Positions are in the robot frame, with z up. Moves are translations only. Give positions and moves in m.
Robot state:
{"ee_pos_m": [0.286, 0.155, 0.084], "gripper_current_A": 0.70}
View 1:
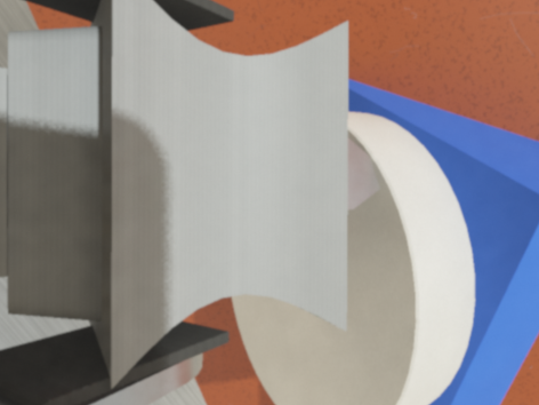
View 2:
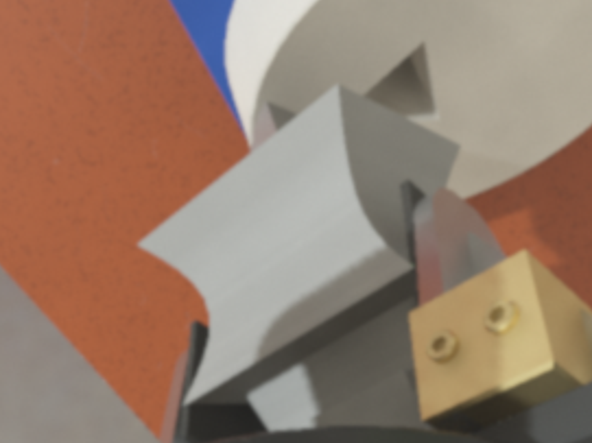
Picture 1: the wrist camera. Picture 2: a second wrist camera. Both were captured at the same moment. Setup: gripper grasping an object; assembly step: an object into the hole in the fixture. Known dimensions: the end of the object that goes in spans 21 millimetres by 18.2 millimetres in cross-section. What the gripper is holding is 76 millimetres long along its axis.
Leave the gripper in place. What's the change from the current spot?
[0.000, 0.000, 0.000]
